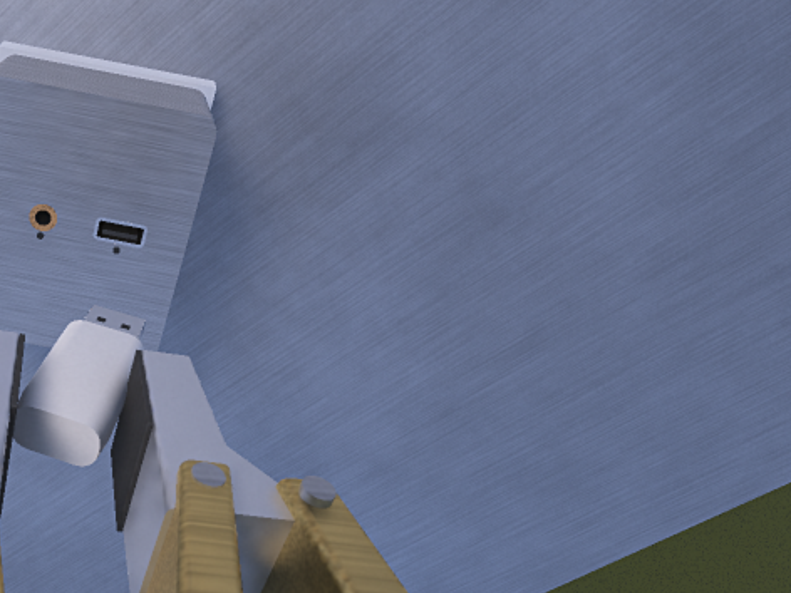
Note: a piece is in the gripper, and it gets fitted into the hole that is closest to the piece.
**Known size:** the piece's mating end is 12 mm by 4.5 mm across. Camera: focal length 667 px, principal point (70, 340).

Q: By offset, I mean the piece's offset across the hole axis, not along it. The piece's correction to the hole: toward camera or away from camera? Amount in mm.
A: Toward camera, 3 mm.

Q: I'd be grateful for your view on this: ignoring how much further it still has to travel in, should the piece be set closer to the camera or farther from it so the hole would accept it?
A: closer

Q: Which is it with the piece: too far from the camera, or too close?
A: Too far from the camera, 3 mm.

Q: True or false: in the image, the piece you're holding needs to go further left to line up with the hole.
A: True

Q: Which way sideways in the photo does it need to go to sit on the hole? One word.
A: left

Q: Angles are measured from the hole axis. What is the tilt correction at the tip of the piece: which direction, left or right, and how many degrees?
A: Left, 11°
